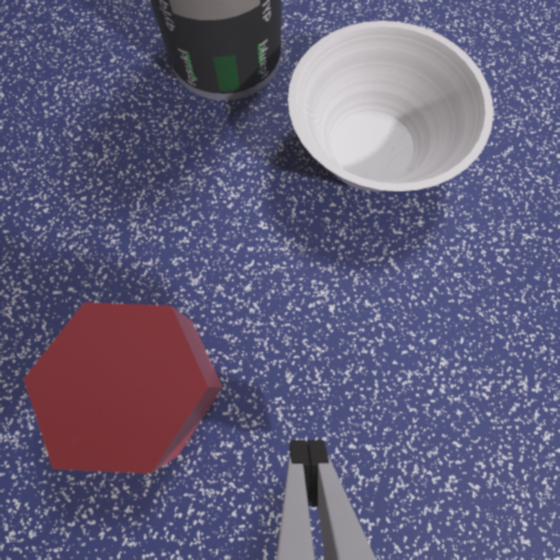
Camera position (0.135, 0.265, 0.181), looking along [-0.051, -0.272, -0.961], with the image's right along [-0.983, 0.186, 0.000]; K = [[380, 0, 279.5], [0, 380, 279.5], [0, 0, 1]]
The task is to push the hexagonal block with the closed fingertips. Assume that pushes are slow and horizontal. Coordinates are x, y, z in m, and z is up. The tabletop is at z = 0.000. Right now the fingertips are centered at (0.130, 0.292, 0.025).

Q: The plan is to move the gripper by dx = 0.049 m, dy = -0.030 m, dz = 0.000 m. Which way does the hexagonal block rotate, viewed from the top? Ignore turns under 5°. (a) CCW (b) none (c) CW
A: b

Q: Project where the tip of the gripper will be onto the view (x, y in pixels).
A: (169, 402)

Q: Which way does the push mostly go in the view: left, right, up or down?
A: left

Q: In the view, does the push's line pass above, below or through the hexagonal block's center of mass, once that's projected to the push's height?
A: Through it

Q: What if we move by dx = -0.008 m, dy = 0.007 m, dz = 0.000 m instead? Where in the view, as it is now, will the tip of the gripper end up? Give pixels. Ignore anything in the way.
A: (332, 475)
